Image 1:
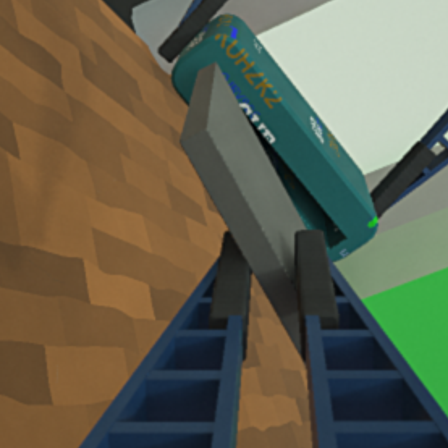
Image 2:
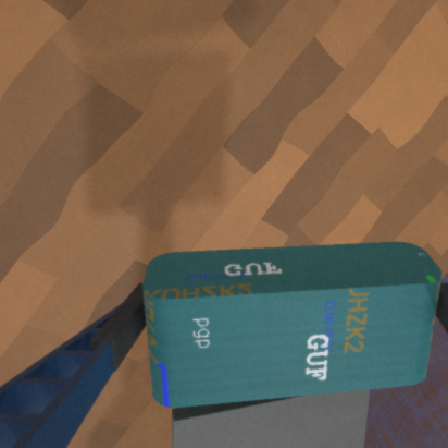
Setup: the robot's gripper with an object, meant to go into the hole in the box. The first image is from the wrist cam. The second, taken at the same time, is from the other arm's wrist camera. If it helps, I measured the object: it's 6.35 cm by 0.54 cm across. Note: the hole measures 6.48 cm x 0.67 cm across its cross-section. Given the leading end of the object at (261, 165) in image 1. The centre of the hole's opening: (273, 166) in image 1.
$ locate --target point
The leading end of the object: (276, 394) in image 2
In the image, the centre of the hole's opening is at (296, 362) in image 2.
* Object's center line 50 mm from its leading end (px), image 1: (270, 232)
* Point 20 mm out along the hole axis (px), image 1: (274, 193)
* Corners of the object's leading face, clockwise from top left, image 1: (198, 70), (216, 61), (320, 254), (303, 262)
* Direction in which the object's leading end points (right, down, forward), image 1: [-0.05, -0.20, 0.98]
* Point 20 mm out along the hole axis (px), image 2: (294, 412)
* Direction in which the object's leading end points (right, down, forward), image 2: [0.05, -0.96, -0.26]
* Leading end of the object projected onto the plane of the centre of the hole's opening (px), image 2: (277, 364)
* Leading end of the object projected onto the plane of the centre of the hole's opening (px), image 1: (261, 150)
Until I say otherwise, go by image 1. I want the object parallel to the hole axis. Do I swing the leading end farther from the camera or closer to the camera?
Closer
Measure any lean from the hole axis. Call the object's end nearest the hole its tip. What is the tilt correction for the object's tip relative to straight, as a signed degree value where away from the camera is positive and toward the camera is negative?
-5.0°
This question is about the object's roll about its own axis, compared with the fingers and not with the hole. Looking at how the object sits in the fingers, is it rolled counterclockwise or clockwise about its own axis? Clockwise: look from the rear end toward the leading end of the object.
Counterclockwise
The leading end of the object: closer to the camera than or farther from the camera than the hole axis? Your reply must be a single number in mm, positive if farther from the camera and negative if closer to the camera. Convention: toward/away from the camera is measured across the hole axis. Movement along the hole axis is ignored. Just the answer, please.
-4.8
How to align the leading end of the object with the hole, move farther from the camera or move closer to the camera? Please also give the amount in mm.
Farther, 4.8 mm
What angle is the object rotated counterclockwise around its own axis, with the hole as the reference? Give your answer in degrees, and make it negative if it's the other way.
-10.3
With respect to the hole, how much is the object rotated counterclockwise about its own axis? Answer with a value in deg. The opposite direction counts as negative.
-10.3
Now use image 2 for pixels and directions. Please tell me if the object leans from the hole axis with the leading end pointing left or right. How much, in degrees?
Right, 1.1°
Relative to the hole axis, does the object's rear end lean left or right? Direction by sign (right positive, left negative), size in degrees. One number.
-1.1
